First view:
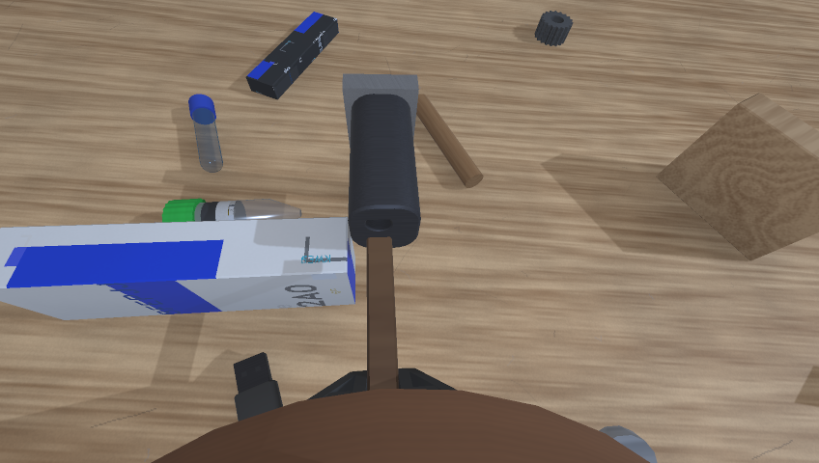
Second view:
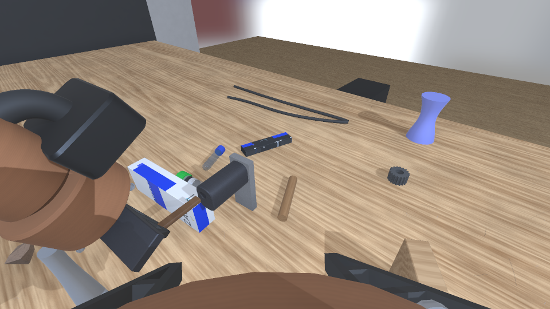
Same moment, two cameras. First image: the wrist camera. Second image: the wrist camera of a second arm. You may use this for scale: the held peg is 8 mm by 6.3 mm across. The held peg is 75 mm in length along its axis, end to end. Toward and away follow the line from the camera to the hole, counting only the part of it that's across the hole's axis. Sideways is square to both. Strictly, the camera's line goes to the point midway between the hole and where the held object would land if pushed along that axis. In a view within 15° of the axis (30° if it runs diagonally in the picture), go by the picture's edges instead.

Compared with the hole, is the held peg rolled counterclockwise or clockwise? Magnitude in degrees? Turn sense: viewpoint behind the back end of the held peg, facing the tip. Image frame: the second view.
0 degrees
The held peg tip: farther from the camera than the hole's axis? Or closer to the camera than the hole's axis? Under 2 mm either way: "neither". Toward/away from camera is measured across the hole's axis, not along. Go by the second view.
neither
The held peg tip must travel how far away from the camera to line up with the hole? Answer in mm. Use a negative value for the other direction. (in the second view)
0
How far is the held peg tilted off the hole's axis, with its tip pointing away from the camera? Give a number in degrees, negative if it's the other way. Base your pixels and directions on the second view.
0
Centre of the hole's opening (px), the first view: (378, 224)
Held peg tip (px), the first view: (379, 240)
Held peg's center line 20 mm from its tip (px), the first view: (380, 302)
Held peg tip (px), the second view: (198, 198)
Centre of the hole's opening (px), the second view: (203, 195)
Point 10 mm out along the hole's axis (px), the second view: (194, 201)
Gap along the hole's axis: 6 mm
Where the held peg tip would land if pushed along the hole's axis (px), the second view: (203, 195)
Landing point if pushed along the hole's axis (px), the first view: (378, 224)
